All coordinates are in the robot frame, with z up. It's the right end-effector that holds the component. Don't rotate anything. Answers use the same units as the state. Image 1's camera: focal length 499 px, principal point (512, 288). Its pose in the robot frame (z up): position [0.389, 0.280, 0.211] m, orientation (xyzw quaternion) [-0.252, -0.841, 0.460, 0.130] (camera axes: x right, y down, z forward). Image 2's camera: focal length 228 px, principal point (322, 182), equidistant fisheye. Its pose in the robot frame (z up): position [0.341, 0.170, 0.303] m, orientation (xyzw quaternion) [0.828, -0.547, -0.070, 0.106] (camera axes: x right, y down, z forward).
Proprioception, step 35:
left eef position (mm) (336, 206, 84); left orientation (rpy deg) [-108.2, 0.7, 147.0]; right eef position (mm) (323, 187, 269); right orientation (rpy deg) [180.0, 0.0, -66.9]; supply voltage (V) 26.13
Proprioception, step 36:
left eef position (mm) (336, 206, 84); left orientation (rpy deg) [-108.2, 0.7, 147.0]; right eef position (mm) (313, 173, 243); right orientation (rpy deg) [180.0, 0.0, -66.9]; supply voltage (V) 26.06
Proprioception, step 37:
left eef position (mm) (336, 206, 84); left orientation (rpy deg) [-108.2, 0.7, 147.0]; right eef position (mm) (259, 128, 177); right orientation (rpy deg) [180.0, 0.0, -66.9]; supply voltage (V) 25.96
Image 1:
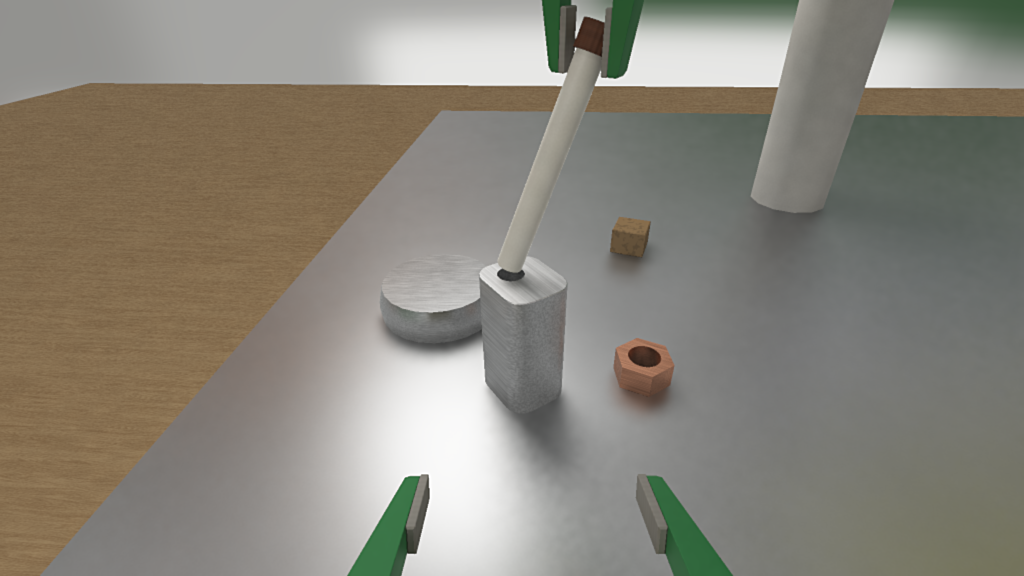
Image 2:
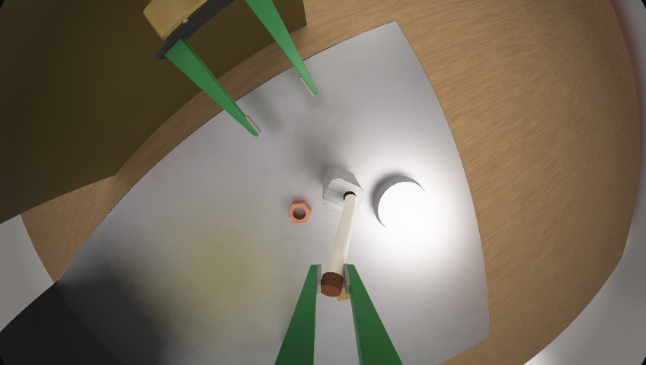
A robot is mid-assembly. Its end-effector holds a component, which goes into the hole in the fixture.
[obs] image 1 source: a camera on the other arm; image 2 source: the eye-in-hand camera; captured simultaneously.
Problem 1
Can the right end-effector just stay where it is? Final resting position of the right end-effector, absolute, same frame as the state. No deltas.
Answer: (259, 128, 177)
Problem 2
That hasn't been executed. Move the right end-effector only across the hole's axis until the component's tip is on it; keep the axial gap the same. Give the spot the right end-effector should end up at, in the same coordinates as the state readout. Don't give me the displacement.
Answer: (259, 129, 177)
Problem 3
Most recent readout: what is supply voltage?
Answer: 25.96 V
